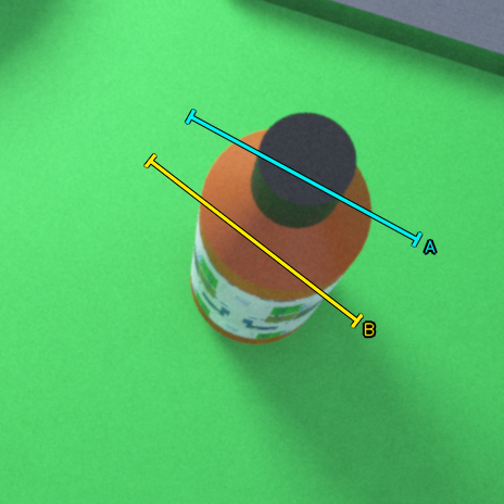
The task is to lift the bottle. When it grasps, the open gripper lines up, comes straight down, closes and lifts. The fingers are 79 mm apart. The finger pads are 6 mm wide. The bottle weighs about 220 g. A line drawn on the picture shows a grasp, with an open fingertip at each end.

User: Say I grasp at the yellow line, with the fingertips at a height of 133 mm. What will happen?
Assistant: The fingers miss it, and close on air.
